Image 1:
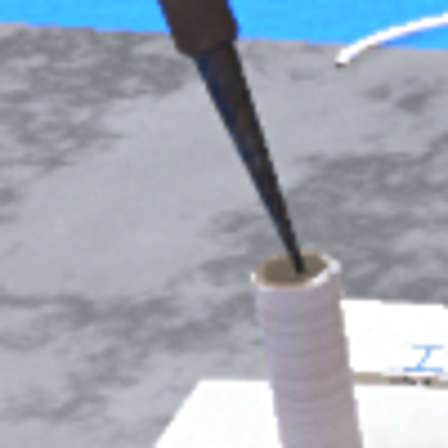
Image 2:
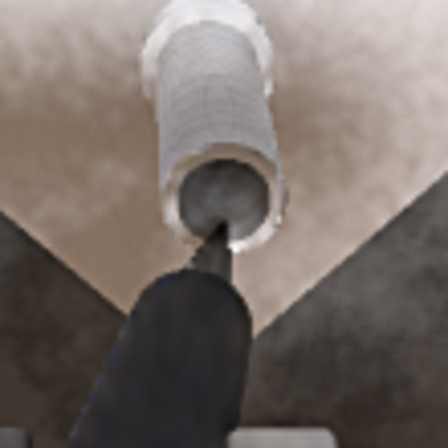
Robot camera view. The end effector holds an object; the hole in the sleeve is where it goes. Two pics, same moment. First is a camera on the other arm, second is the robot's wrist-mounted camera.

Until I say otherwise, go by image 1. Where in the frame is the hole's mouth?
(294,269)
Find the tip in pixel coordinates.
(302,273)
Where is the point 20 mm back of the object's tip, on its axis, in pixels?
(251,145)
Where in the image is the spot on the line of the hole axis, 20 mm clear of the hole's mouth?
(274,142)
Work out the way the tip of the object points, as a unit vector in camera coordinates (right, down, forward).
[0.32, 0.90, 0.29]
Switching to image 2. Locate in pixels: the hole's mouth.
(223,201)
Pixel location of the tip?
(223,227)
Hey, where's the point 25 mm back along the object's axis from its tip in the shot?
(202,292)
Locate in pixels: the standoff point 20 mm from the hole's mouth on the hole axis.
(236,307)
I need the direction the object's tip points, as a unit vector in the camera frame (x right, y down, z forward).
[0.10, -0.14, 0.99]
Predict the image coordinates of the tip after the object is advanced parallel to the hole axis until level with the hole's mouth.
(223,226)
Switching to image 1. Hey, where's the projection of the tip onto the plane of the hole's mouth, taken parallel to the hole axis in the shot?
(302,275)
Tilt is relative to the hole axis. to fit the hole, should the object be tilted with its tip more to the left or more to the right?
left
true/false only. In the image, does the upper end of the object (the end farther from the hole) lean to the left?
true
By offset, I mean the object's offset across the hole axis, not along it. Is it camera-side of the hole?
Yes.
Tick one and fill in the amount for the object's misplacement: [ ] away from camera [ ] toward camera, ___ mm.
Toward camera, 2.5 mm
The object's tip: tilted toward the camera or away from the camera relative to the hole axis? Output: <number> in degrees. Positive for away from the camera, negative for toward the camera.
-11.7
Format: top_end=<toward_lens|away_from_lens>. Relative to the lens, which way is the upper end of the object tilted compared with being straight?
top_end=away_from_lens
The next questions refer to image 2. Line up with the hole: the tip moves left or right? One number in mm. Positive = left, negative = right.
-0.3
